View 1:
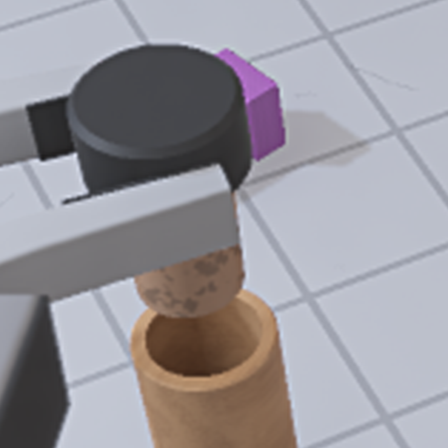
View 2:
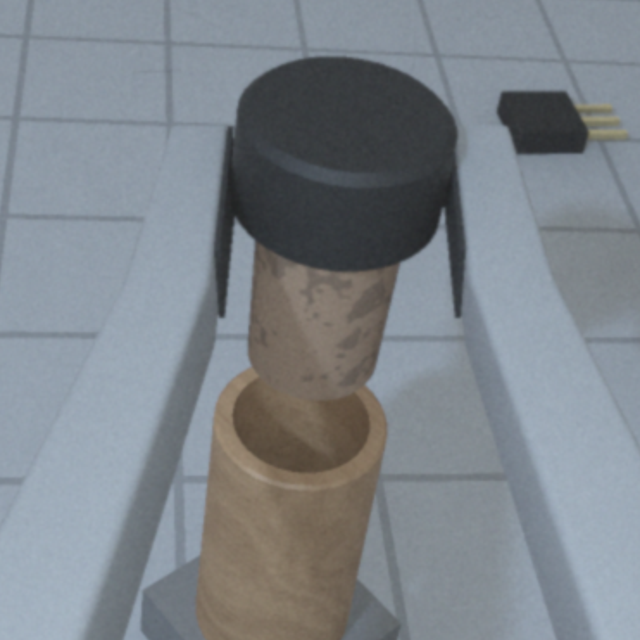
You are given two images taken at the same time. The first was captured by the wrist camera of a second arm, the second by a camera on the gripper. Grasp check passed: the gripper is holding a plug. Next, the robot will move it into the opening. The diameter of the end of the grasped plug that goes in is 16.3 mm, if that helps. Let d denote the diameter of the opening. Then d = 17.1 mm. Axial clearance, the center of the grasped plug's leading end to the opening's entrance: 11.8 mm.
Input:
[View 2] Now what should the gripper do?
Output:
It's lined up and straight, so push it straight in.
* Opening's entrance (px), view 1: (203, 334)
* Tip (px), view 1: (190, 279)
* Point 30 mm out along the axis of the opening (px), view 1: (173, 184)
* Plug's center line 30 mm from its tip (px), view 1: (159, 120)
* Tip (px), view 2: (312, 352)
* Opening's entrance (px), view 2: (301, 418)
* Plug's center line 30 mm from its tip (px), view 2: (343, 146)
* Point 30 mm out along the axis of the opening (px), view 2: (330, 232)
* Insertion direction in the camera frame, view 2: [-0.12, 0.78, 0.61]
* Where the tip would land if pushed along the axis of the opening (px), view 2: (301, 420)
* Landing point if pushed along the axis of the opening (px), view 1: (201, 335)
